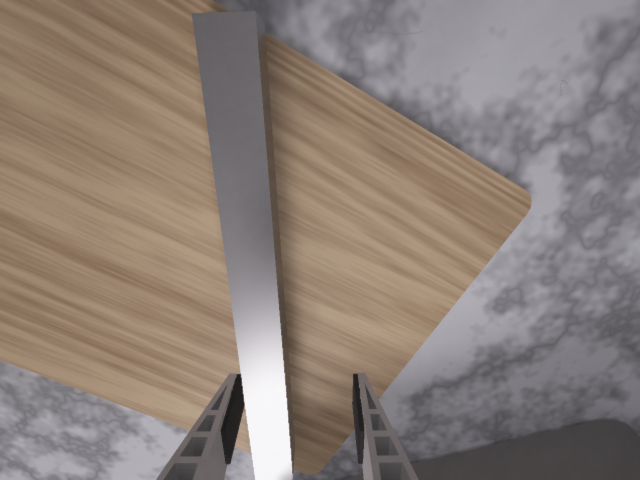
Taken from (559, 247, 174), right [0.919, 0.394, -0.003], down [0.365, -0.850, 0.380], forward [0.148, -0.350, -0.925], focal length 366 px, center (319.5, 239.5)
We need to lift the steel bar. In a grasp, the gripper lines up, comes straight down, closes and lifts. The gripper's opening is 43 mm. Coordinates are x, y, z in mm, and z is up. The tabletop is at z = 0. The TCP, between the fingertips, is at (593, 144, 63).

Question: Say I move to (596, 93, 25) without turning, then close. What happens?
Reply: The fingers miss it, and close on air.

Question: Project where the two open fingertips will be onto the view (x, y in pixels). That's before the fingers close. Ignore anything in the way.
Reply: (231, 403) and (310, 403)

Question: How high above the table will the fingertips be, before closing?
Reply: 25 mm

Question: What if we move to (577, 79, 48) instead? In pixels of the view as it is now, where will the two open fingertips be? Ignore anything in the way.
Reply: (174, 451) and (262, 450)

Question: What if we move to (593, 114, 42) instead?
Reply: (231, 400) and (322, 399)

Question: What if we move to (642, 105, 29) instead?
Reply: (318, 420) and (398, 420)

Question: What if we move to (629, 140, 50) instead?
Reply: (321, 397) and (419, 396)
